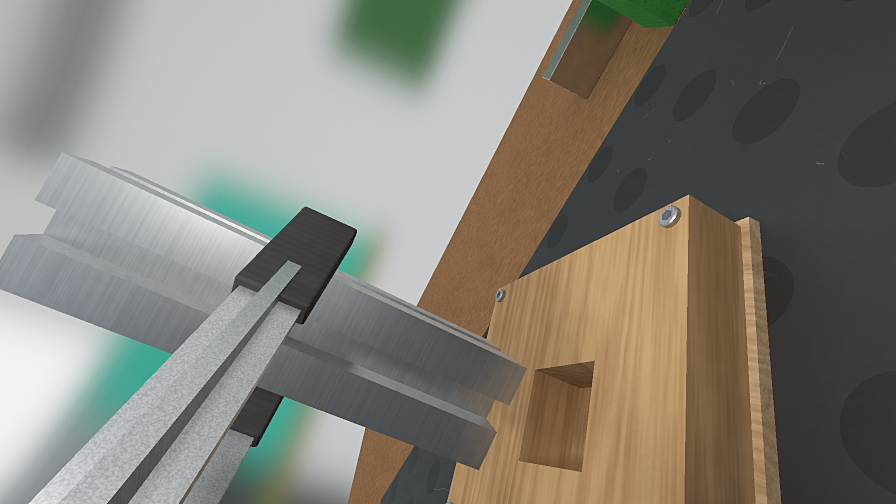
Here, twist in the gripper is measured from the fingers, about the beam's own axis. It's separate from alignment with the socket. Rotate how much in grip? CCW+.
-31.3°
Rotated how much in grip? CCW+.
+31.3°
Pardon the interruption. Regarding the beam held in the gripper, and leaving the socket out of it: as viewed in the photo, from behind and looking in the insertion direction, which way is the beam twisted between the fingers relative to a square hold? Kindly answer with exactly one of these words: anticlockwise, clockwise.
anticlockwise
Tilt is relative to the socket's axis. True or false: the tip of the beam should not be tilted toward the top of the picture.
False
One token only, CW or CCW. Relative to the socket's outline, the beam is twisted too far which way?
CW
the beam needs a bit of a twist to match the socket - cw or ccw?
ccw
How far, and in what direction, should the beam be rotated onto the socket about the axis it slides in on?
24.4 degrees counterclockwise
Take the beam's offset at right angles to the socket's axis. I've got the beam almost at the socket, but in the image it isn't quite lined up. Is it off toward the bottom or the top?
bottom
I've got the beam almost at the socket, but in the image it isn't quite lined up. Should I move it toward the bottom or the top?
top
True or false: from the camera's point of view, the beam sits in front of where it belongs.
False
